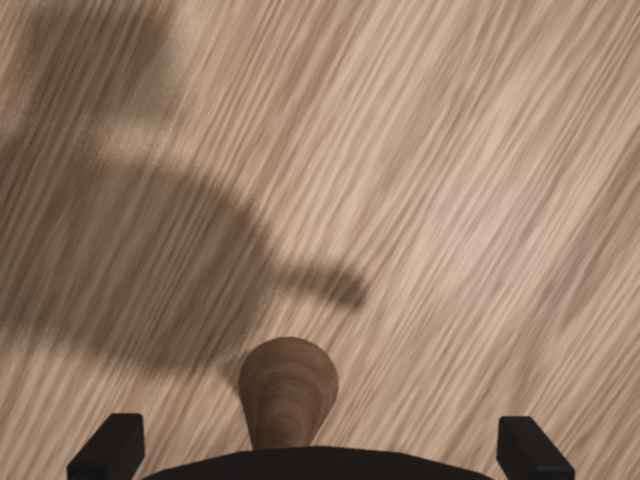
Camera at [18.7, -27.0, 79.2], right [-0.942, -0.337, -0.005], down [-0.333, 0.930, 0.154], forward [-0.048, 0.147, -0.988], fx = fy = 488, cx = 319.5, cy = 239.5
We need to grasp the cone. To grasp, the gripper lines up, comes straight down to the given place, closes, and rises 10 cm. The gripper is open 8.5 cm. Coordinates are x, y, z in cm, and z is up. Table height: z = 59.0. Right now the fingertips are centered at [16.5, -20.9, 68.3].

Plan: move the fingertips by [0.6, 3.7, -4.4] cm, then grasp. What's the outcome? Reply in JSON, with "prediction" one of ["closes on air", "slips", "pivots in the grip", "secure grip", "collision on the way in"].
{"prediction": "secure grip"}
